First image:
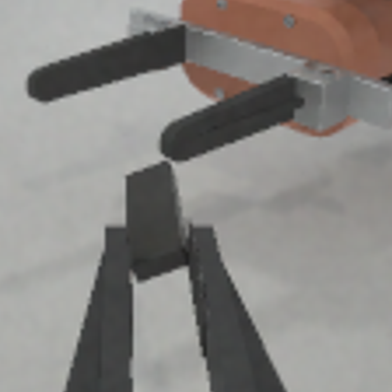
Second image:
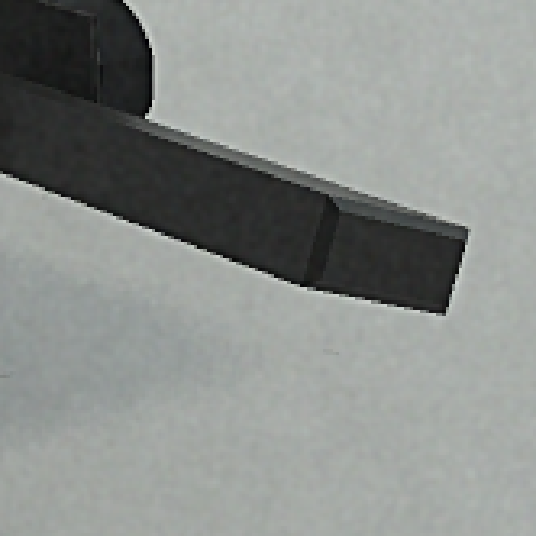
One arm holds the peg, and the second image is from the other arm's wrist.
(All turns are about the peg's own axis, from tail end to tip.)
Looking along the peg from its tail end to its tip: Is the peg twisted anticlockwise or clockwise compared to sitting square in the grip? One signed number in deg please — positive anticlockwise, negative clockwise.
+22
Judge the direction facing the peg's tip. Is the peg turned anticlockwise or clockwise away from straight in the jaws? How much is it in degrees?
22 degrees clockwise
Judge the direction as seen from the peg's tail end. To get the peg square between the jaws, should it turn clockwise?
yes
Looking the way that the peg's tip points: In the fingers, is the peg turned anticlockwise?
yes
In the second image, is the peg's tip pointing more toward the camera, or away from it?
toward
